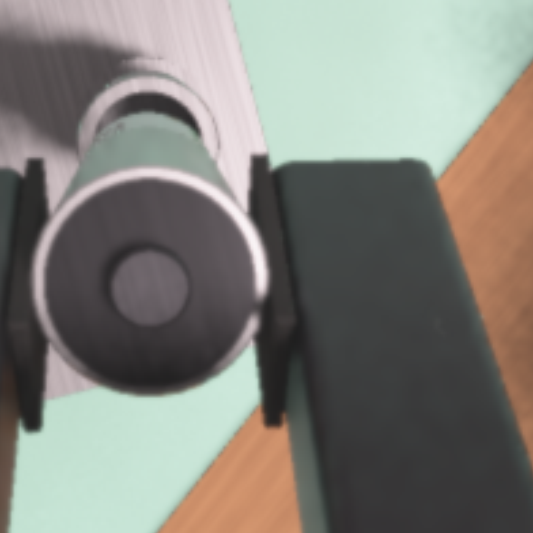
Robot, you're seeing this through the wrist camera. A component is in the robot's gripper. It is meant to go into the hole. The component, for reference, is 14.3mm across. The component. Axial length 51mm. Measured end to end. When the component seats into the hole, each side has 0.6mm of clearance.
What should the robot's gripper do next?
It's lined up and straight, so push it straight in.
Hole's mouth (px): [147, 146]
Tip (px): [147, 179]
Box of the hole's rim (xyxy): [92, 91, 203, 201]
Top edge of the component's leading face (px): [147, 112]
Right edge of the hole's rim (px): [203, 146]
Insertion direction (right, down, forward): [0.01, -0.09, 1.00]
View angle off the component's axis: 7.2 deg
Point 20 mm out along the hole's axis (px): [148, 161]
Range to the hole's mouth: 14.7 cm
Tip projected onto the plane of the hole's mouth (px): [146, 149]
